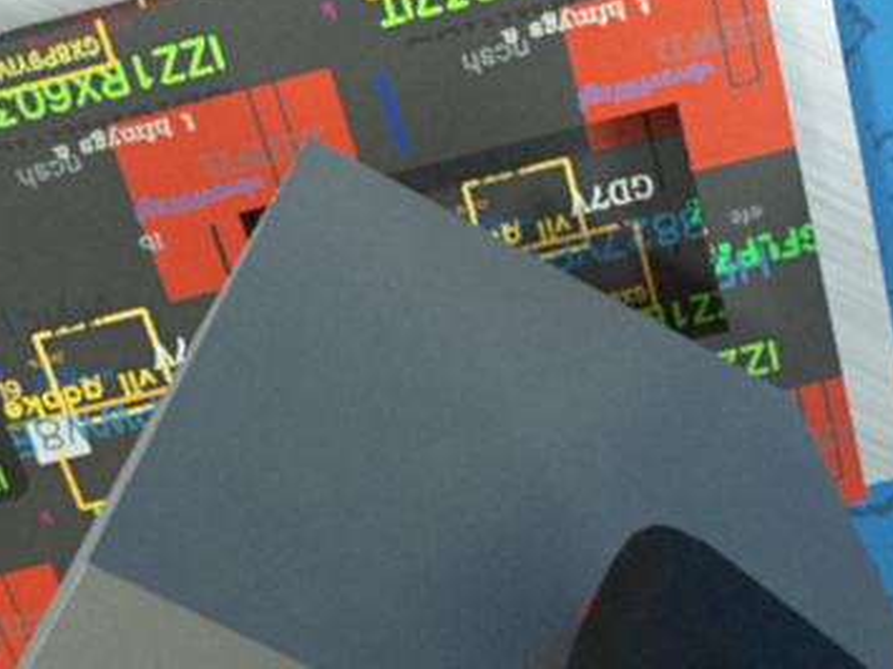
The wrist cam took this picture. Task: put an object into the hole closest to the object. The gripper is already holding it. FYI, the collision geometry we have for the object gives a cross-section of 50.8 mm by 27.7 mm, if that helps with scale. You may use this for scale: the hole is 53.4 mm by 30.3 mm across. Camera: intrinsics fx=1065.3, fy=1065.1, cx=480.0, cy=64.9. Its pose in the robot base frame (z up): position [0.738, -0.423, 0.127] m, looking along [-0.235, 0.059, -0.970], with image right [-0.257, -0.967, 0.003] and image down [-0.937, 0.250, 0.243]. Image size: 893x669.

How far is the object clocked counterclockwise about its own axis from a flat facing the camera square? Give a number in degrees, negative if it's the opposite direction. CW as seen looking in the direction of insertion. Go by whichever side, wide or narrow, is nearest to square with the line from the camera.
-29

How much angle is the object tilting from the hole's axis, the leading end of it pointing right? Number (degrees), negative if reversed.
+1

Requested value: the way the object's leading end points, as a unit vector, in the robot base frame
[0.02, -0.02, -1.00]

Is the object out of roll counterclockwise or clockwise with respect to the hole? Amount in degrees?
45 degrees clockwise

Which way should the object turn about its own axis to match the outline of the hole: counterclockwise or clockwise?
Counterclockwise

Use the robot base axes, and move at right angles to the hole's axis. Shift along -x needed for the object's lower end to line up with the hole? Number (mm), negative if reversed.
+2.5

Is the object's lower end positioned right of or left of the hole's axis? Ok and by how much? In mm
0.8 mm left

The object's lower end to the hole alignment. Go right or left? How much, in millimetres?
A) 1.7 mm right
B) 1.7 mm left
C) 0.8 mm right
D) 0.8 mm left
C

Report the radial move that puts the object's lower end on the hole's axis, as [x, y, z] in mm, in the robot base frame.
[-2.5, -0.2, 0.0]

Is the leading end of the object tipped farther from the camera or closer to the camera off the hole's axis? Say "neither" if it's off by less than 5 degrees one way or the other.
neither

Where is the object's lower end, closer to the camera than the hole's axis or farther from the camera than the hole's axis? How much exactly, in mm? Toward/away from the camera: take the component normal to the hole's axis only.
2.4 mm closer

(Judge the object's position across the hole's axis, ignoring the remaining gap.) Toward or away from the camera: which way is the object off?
Toward the camera

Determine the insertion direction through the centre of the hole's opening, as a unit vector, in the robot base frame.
[0.00, 0.00, -1.00]

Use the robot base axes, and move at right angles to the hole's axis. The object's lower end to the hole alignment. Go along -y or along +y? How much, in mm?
0.2 mm -y
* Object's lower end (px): [481, 386]
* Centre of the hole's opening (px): [487, 273]
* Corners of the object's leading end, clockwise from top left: [308, 134], [793, 394], [634, 607], [172, 377]
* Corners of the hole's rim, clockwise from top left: [237, 212], [677, 101], [729, 331], [312, 431]
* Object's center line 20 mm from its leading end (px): [478, 534]
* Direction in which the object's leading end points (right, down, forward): [0.02, -0.27, 0.96]
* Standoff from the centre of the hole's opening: 29.5 mm
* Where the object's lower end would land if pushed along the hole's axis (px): [480, 254]
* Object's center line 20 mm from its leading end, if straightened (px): [483, 528]
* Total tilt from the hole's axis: 2 degrees
